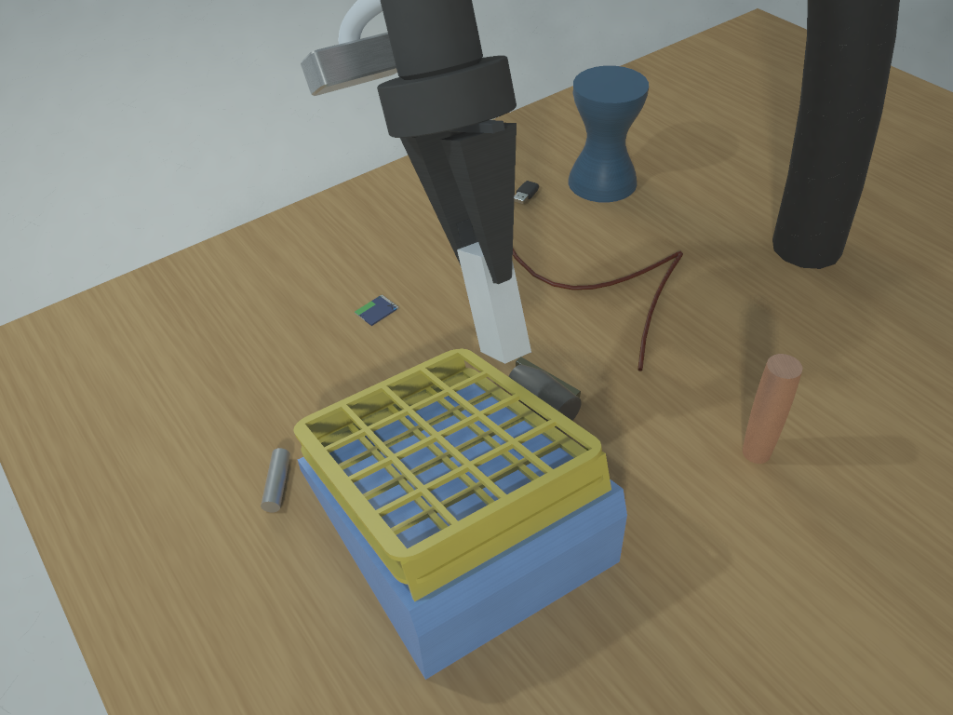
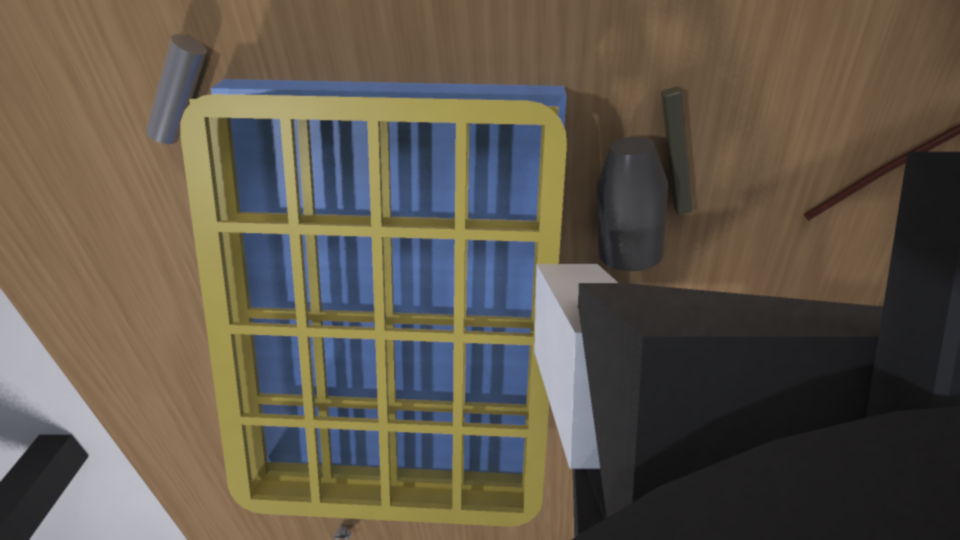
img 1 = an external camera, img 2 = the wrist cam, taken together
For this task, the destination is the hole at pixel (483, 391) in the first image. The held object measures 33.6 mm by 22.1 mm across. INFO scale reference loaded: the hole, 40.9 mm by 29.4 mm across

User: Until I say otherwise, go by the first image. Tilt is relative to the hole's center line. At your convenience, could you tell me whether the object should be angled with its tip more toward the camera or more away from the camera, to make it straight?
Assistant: Away

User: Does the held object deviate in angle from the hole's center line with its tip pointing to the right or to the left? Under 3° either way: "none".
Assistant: none

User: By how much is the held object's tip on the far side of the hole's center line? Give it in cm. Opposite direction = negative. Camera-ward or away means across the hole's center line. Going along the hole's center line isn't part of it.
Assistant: 1.06
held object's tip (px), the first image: (505, 352)
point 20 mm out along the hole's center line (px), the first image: (477, 367)
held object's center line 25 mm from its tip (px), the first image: (498, 319)
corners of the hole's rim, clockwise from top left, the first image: (452, 389), (486, 372), (515, 393), (480, 411)
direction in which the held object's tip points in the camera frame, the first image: [0.21, 0.90, 0.39]
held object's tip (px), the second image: (565, 308)
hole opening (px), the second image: (500, 289)
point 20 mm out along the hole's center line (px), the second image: (499, 307)
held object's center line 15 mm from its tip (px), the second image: (572, 320)
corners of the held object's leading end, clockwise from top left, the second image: (536, 264), (597, 264), (593, 351), (534, 351)
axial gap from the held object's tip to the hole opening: 2.12 cm
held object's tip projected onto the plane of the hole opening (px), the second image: (559, 289)
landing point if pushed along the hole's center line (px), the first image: (511, 377)
